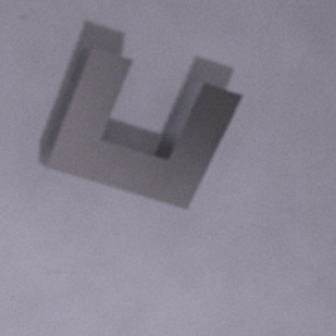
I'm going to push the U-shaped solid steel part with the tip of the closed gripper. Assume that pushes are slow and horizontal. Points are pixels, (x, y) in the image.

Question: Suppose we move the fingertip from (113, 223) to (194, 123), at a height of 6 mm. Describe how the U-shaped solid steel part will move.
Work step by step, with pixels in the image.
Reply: In the image, it goes mostly up.
The center of mass is at (131, 139).
The push's line passes right of the center of mass.
Pushing up, right of the center of mass, turns it counterclockwise.
Answer: It slides, and turns counterclockwise by about 45° (seen from above).
